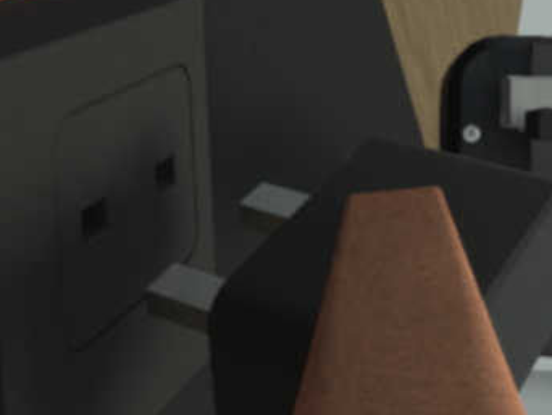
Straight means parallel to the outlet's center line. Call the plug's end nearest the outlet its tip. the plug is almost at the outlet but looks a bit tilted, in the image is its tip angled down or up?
its tip is angled up.
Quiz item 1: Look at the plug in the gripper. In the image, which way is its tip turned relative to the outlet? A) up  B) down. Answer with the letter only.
A
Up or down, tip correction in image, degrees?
Down 11°
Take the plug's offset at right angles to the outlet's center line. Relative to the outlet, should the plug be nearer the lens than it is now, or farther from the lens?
Farther
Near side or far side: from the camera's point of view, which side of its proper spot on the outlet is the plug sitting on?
Near side
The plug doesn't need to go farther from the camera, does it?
Yes, it does.
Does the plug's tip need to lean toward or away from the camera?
It needs to lean toward the camera.
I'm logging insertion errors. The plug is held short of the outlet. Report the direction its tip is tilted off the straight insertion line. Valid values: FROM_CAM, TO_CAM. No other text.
FROM_CAM
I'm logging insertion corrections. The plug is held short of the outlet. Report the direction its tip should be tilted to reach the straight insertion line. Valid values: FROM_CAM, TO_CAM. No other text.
TO_CAM
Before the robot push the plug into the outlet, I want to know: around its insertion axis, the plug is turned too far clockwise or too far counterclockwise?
Too far counterclockwise
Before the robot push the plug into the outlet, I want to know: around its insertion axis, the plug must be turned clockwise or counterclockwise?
Clockwise
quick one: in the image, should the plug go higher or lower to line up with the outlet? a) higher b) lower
a
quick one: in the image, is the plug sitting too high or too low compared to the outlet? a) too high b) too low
b
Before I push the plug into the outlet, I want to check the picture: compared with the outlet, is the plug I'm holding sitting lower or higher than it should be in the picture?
lower
